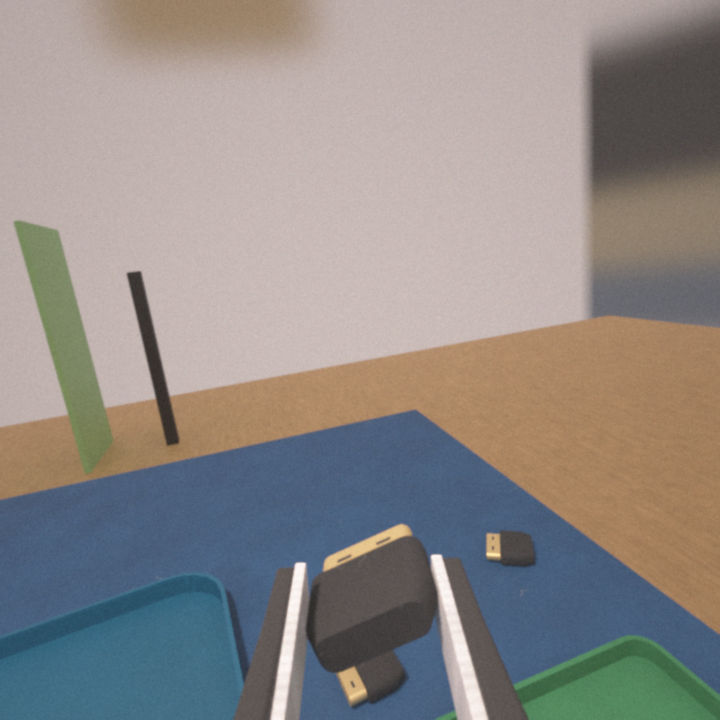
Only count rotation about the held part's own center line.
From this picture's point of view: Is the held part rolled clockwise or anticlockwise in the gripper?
anticlockwise
